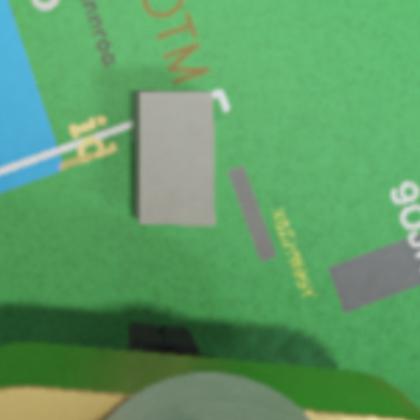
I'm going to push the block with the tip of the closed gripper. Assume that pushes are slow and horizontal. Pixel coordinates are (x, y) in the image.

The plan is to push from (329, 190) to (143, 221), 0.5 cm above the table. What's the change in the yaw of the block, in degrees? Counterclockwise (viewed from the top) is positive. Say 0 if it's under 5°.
-57
